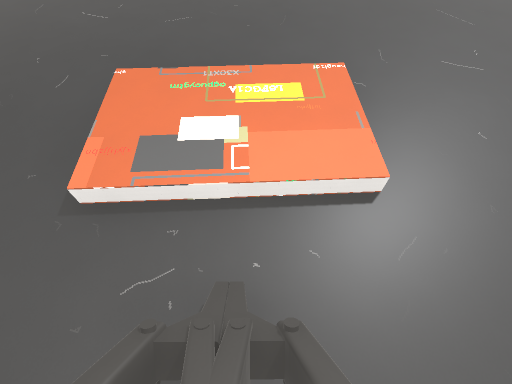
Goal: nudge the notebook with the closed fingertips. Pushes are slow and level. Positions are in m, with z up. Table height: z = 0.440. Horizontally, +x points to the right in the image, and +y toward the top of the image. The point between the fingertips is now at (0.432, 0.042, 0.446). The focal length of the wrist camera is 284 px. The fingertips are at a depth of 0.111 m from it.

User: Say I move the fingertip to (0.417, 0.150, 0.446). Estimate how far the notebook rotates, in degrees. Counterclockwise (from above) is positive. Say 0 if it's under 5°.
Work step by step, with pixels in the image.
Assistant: The push goes from (229, 295) to (213, 114).
In the image, it goes mostly up.
The center of mass is at (231, 122).
The push's line passes left of the center of mass.
Pushing up, left of the center of mass, turns it clockwise.
Answer: -11

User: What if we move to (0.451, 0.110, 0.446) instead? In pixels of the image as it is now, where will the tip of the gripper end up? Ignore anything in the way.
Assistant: (273, 164)

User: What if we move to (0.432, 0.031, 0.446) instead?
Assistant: (228, 325)
